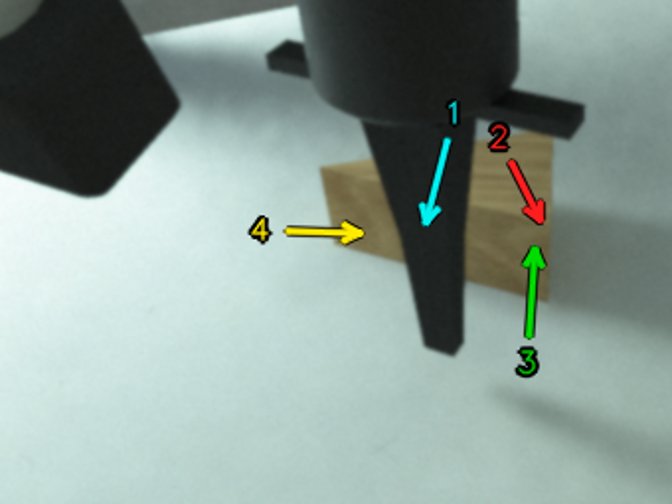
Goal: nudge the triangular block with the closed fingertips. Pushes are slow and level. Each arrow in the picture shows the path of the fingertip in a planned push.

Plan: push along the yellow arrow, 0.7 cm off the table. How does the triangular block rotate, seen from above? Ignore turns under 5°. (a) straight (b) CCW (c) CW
a
